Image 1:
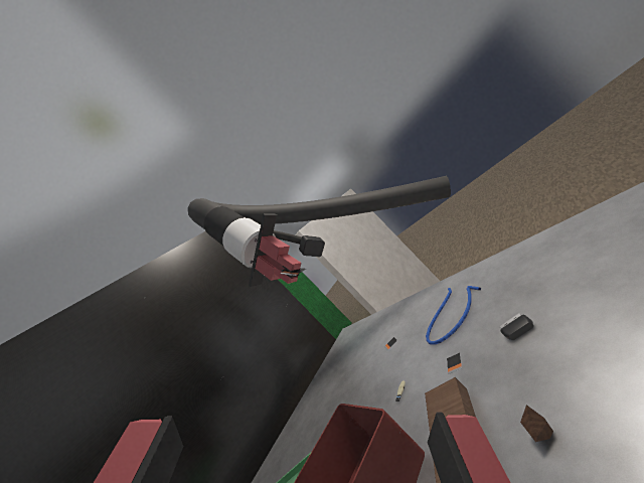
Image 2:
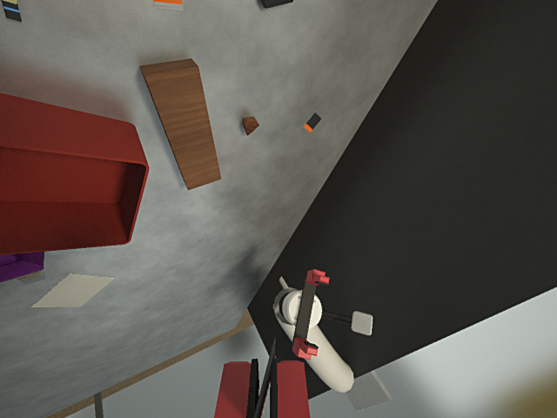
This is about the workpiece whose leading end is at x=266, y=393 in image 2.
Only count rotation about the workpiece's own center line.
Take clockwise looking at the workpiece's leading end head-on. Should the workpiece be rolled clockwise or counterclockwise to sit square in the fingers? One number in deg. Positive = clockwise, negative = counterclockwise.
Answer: 16
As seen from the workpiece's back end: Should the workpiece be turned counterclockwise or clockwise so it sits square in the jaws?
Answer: Counterclockwise
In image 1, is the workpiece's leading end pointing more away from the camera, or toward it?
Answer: Toward
